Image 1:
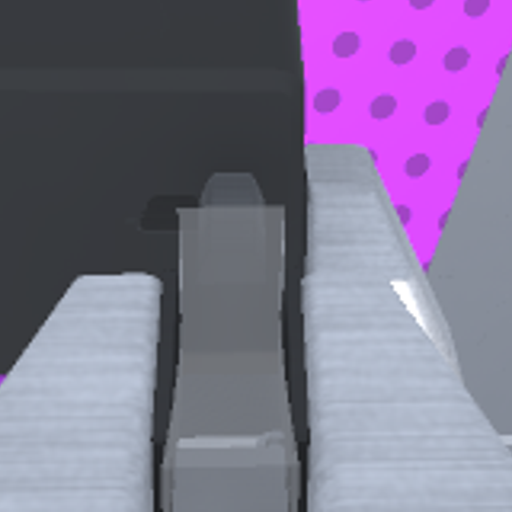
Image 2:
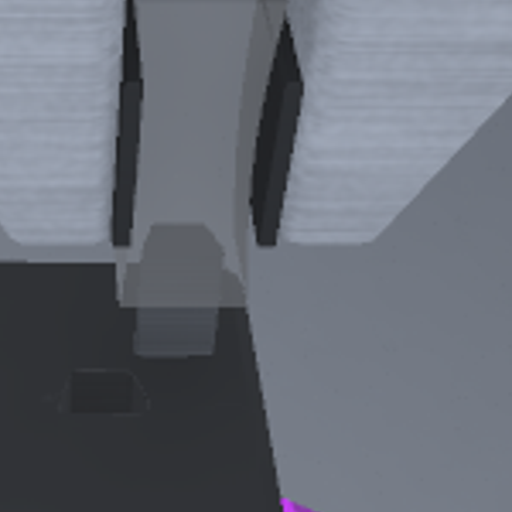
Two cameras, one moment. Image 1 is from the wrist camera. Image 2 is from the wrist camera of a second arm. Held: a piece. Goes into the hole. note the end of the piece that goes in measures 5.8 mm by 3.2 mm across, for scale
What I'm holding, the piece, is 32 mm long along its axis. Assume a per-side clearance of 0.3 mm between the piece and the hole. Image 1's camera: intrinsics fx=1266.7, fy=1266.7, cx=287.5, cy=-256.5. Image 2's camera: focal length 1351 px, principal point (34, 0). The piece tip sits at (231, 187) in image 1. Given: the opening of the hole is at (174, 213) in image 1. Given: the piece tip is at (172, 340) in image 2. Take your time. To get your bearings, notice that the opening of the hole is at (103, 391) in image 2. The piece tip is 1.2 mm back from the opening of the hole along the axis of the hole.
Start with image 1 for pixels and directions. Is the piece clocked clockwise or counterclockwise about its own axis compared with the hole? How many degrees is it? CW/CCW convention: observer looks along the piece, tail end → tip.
counterclockwise, 1°
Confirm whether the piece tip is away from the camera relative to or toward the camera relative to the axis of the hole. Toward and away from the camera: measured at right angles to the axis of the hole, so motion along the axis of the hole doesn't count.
toward
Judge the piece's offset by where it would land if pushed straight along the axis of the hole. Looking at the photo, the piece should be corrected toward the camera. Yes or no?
No
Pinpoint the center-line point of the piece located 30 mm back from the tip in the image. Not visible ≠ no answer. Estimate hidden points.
(230, 479)
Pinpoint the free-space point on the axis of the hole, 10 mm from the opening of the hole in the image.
(168, 294)
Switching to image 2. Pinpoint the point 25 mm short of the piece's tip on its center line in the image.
(196, 66)
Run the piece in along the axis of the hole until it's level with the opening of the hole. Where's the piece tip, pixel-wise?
(171, 351)
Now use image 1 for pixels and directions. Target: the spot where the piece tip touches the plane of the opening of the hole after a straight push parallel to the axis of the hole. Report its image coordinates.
(231, 178)
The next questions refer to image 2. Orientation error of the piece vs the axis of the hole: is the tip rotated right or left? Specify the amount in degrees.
0°
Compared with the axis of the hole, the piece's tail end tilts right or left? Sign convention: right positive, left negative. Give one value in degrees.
0
